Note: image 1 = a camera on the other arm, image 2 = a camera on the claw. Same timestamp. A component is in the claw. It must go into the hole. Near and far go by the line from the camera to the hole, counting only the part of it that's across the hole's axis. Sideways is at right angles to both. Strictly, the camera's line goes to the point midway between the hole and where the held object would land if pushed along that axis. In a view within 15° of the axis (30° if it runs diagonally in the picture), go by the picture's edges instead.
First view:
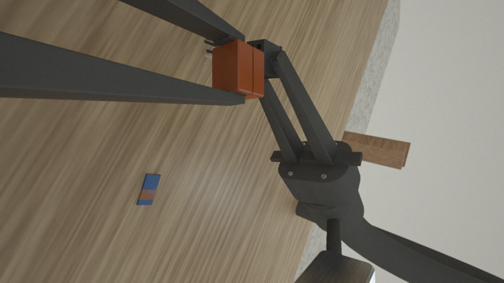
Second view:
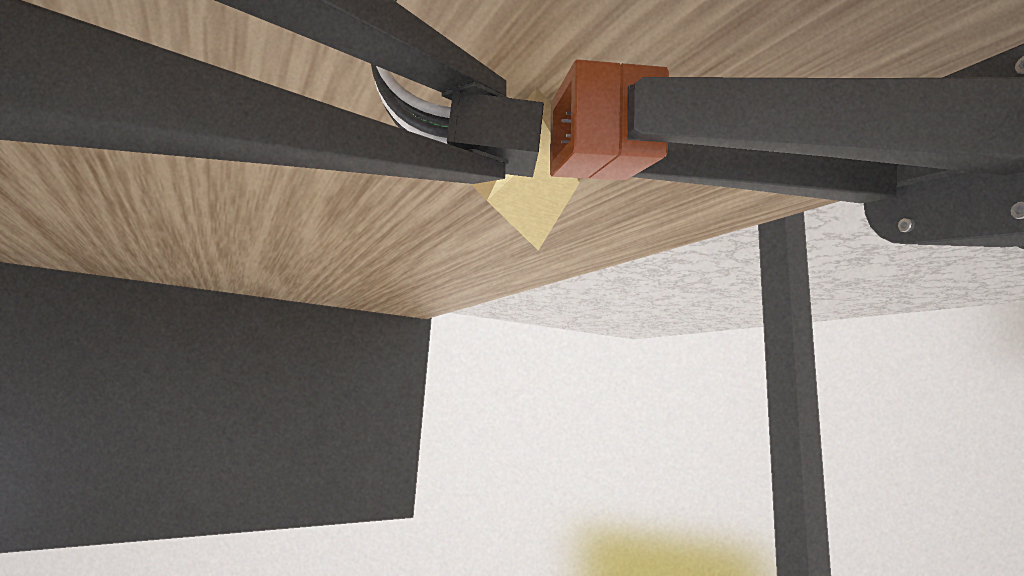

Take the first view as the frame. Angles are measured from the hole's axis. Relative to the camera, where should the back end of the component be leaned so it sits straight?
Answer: Toward the camera
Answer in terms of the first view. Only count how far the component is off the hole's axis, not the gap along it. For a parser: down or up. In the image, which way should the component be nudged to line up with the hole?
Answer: down
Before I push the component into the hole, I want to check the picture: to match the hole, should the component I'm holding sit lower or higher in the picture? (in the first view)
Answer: lower
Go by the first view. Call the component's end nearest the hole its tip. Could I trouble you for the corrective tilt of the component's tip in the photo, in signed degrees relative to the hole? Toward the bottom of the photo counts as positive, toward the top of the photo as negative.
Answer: -3°
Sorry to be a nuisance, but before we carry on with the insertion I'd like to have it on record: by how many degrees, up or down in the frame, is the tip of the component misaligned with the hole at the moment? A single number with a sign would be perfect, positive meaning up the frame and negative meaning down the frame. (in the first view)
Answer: -3°
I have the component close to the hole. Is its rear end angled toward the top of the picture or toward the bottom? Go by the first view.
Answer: Top
